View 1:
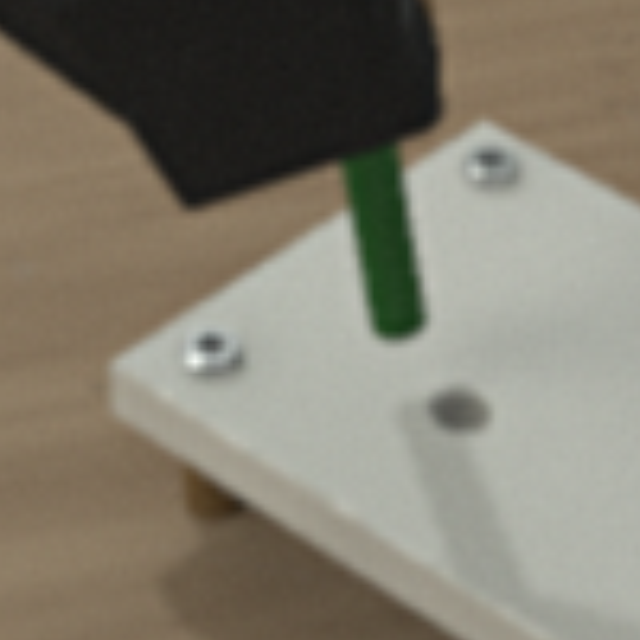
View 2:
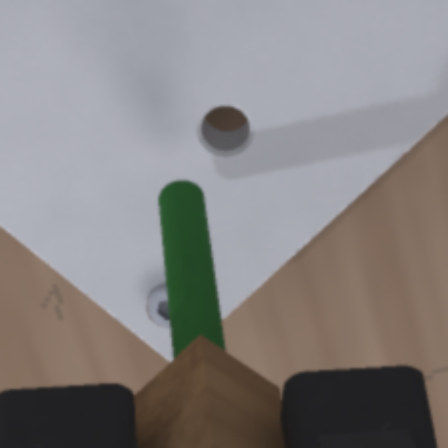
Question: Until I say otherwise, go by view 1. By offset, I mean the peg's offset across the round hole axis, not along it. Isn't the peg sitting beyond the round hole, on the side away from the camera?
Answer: Yes

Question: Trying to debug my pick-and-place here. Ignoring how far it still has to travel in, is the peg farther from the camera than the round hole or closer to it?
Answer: Farther

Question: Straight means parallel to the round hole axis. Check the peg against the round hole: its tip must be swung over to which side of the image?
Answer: Left

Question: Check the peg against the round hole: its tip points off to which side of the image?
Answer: Right

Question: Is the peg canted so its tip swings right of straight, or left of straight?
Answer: Right

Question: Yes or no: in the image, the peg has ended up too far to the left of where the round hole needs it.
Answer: Yes

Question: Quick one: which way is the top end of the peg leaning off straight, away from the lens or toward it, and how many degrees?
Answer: Toward the lens, 7°

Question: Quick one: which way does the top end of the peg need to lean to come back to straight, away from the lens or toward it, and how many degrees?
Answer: Away from the lens, 7°
